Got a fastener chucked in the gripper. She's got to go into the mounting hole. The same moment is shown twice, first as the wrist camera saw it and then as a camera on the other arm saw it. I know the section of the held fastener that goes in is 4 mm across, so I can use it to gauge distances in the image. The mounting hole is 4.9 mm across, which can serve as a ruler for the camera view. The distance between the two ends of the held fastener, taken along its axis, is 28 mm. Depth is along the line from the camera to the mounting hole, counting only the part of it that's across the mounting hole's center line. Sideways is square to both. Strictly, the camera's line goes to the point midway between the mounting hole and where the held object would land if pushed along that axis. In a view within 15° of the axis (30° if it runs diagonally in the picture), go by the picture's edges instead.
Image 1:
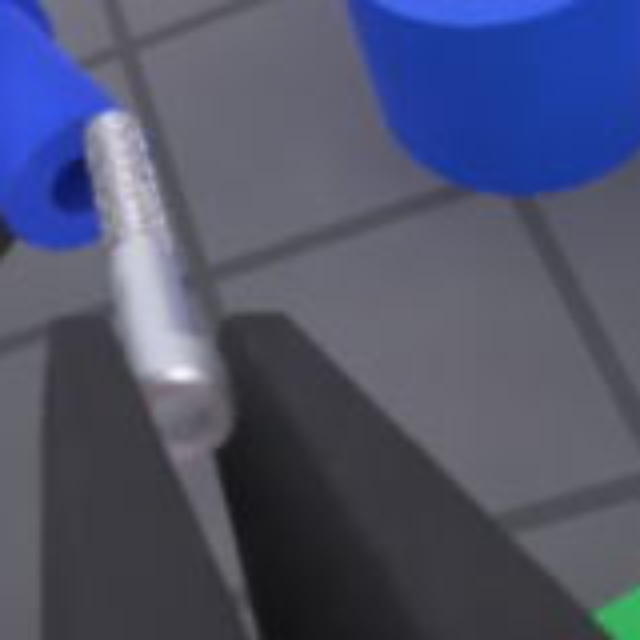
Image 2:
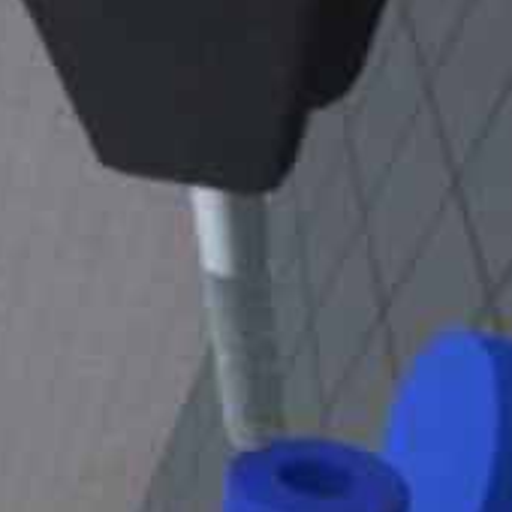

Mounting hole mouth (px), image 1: [81, 184]
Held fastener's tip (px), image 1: [112, 135]
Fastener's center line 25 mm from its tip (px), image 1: [168, 380]
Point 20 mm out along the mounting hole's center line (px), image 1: [241, 364]
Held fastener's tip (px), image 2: [256, 428]
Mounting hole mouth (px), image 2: [316, 476]
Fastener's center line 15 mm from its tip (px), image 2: [234, 250]
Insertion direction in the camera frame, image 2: [0.00, 0.90, 0.43]
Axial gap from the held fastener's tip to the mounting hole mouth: 1.6 mm
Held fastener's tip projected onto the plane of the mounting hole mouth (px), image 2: [254, 450]
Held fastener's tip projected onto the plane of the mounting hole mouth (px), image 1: [101, 124]
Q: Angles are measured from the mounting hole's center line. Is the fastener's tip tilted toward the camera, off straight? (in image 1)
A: No.
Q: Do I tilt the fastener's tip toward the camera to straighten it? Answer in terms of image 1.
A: Yes.
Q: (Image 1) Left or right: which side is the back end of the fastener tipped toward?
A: Left
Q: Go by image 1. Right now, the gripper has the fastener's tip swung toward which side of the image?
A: Right
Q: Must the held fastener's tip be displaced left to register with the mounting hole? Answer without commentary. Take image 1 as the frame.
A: Yes
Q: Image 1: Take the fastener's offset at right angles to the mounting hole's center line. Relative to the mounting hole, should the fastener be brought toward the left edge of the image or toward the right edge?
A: It should be brought toward the left edge.
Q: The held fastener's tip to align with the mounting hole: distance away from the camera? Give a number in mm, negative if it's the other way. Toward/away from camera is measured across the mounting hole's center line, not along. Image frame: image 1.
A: 3.0
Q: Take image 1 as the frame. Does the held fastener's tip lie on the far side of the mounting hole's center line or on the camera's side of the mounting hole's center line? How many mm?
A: Camera's side, 3.0 mm
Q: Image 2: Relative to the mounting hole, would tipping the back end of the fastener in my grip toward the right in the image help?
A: Yes
